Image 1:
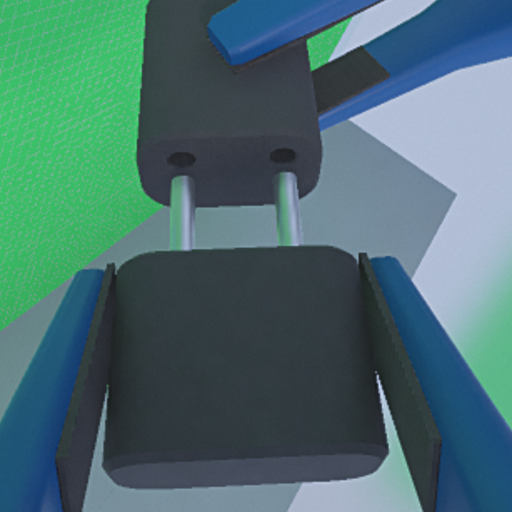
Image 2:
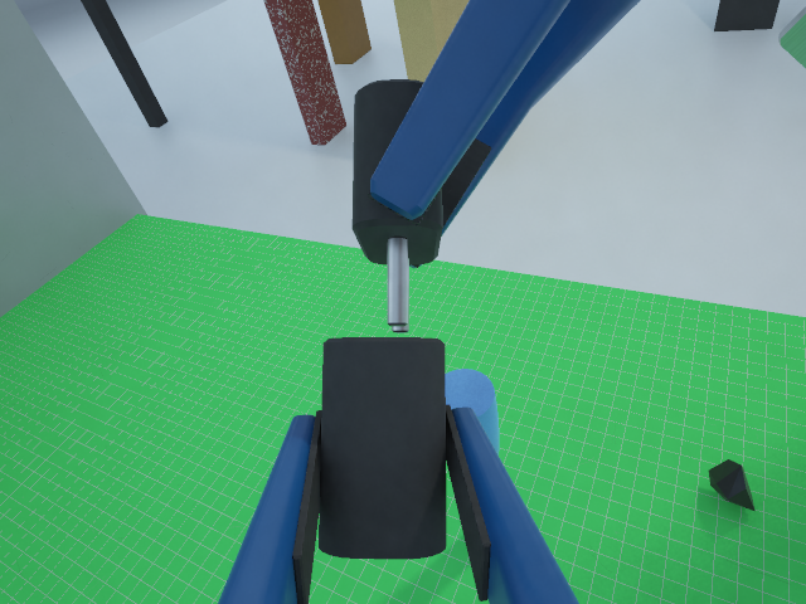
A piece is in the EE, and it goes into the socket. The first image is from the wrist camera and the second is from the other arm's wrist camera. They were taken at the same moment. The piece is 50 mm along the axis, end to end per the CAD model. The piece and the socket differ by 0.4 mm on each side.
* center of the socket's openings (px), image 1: (232, 159)
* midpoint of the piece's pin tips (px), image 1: (233, 178)
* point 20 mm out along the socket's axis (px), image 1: (236, 256)
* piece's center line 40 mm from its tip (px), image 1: (243, 400)
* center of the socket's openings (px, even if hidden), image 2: (408, 342)
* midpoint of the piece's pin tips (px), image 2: (399, 329)
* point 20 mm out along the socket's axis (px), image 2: (408, 256)
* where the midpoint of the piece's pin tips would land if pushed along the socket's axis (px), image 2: (399, 342)
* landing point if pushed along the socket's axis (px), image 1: (233, 165)
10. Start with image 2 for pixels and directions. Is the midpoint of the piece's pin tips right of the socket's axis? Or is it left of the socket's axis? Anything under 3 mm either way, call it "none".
none
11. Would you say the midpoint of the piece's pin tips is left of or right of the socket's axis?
left
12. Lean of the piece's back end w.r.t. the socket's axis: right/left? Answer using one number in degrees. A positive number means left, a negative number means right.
0
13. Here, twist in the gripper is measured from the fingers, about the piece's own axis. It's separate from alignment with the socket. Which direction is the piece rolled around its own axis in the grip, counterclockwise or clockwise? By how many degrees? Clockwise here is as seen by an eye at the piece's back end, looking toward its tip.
0 degrees
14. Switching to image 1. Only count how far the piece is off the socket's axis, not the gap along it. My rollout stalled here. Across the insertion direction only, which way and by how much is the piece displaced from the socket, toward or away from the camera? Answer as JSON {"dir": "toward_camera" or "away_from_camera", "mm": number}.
{"dir": "away_from_camera", "mm": 2.1}
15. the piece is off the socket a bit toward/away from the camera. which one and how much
away, 2.1 mm
